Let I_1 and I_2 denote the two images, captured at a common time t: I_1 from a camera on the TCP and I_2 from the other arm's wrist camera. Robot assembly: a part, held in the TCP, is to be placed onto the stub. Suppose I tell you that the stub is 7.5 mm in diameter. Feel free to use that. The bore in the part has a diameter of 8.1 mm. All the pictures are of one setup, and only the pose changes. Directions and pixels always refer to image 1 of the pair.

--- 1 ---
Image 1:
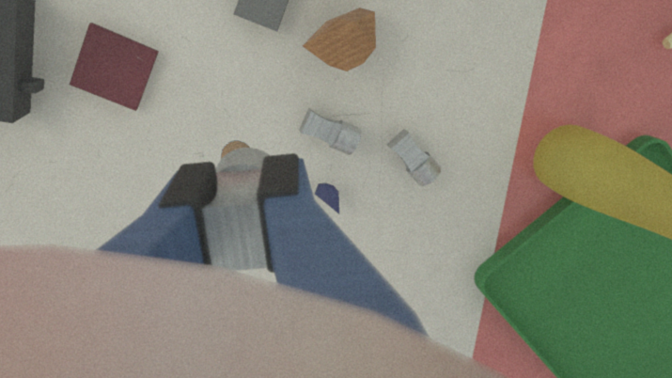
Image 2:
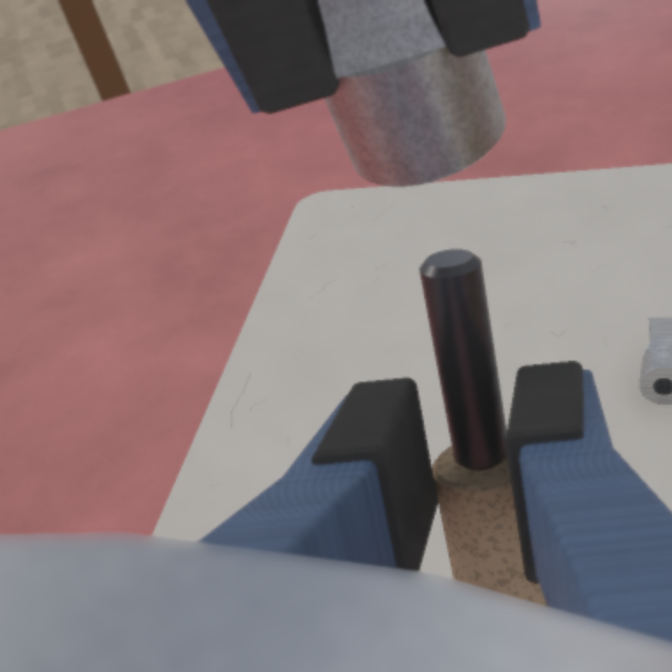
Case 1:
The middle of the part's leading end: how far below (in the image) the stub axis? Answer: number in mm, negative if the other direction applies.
-1.2
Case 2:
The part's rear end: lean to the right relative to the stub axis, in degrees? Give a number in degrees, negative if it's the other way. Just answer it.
-7.8
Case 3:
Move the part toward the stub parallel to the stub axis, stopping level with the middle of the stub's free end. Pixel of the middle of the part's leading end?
[246, 174]
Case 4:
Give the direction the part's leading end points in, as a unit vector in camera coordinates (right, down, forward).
[-0.02, -0.38, 0.92]

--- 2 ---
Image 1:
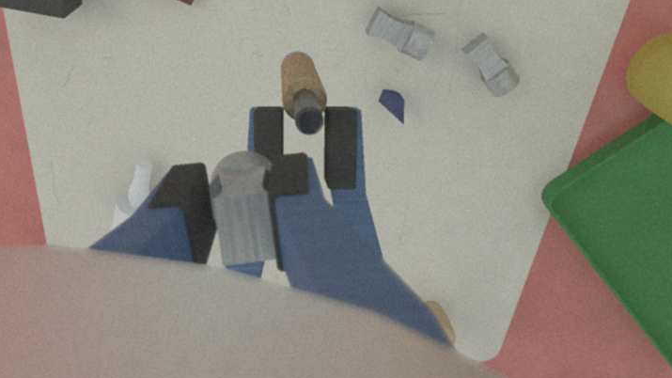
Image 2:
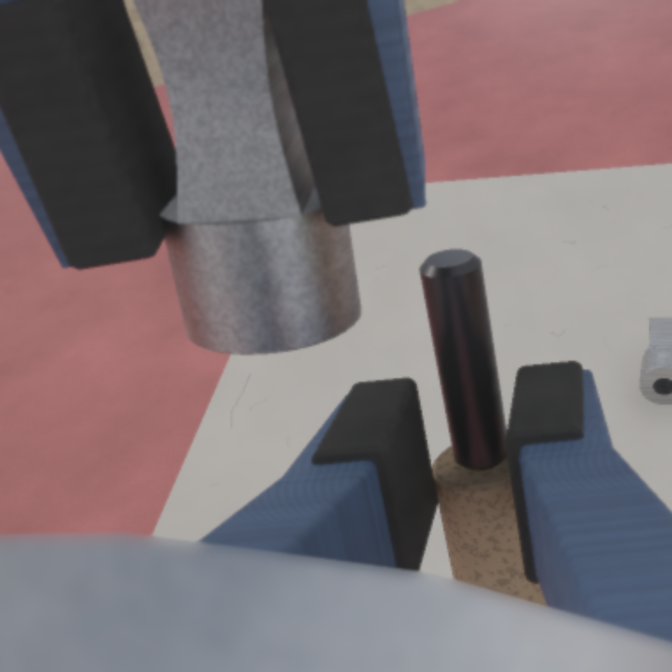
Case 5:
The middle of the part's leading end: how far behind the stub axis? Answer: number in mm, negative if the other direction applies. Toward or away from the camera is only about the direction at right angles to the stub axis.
16.7
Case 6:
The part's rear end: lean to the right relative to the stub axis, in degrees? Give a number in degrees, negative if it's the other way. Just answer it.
3.1
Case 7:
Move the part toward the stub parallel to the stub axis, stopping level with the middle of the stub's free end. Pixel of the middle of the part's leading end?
[245, 183]
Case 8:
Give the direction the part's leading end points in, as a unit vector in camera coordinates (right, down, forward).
[-0.12, -0.29, 0.95]

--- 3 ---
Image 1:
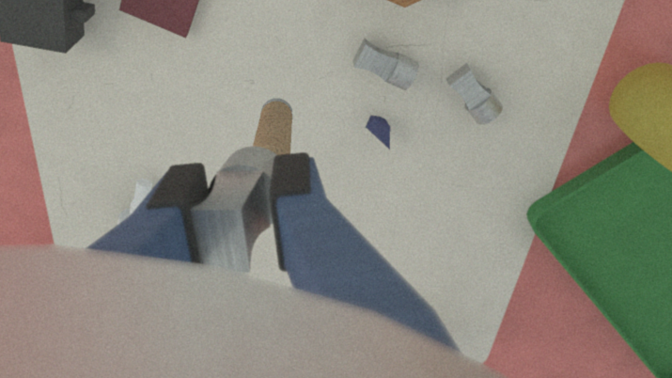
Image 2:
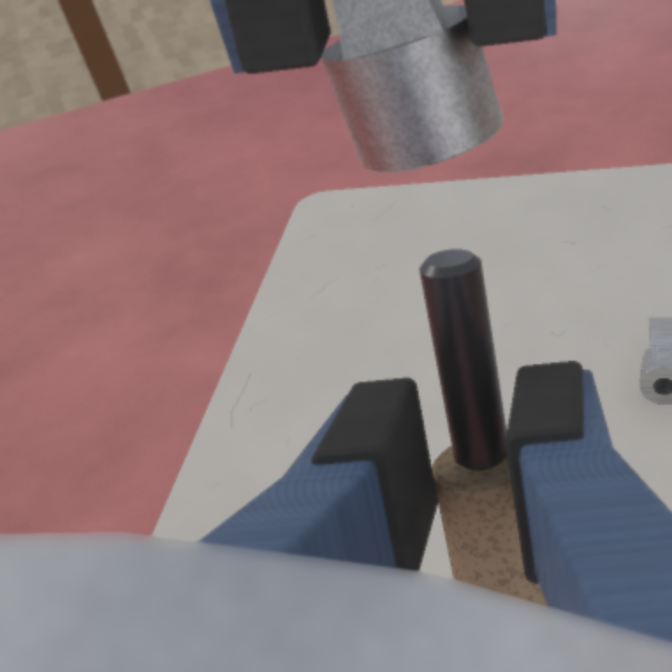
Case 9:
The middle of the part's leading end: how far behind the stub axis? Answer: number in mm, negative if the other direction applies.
-10.1
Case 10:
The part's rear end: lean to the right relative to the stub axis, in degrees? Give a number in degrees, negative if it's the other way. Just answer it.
-8.6
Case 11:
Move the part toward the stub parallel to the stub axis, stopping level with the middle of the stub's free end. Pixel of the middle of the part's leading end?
[259, 164]
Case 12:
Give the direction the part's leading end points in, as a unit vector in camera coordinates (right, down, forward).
[0.14, -0.41, 0.90]

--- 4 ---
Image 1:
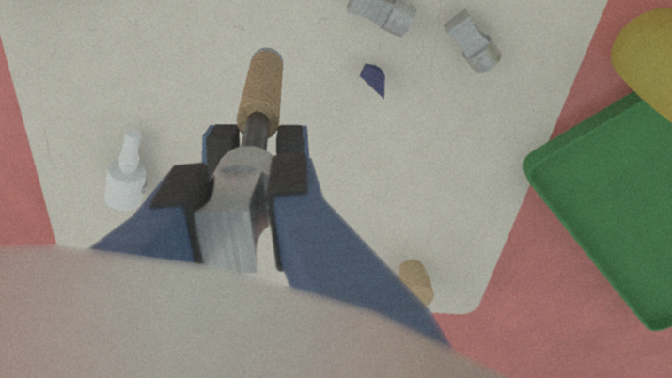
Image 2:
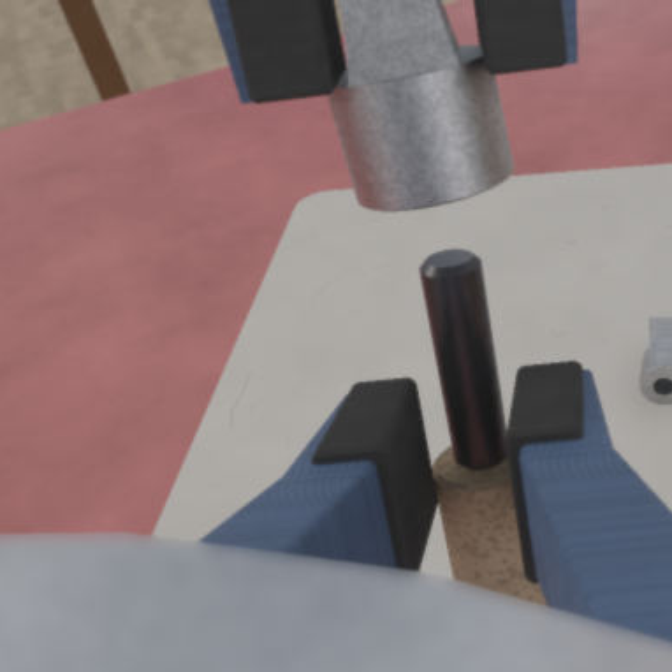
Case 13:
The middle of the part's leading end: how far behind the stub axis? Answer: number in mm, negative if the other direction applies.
1.4
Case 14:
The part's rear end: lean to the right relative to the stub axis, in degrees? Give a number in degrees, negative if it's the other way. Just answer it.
-5.0
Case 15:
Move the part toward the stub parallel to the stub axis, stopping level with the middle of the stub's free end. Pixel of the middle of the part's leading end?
[252, 163]
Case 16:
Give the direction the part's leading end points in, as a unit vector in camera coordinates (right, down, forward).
[0.05, -0.43, 0.90]

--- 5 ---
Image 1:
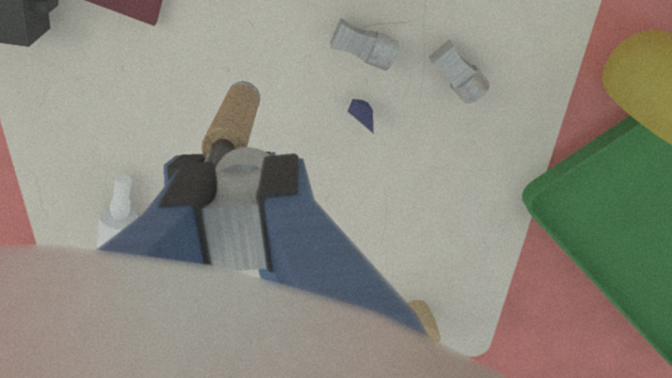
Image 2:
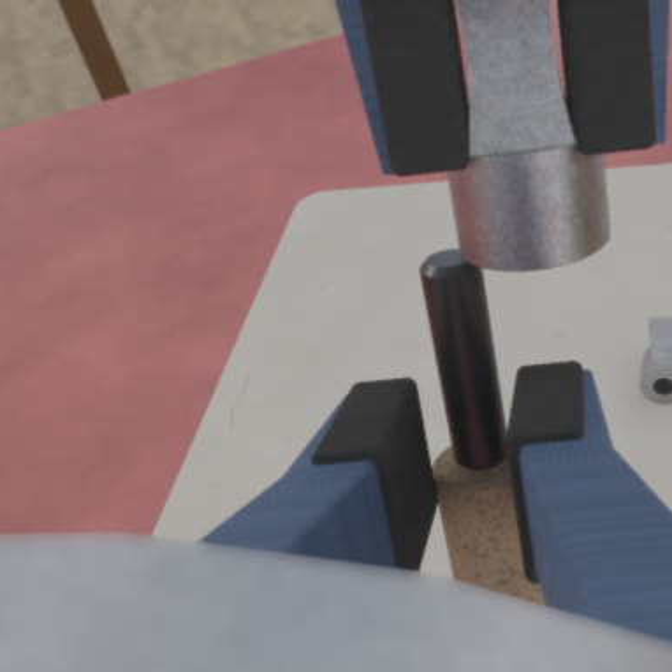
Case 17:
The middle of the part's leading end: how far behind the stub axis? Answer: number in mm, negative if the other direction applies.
-4.4
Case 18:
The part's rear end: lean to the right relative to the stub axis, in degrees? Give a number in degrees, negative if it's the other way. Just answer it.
-0.3
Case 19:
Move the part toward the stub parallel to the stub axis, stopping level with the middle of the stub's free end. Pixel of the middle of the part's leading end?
[249, 178]
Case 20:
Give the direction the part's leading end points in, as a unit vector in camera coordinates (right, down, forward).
[-0.02, -0.39, 0.92]
